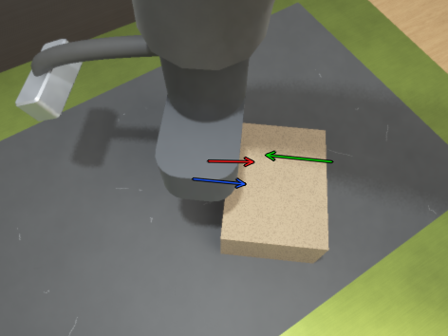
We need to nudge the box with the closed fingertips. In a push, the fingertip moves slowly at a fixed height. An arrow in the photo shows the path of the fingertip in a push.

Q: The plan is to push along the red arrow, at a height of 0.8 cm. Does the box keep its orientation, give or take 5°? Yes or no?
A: No
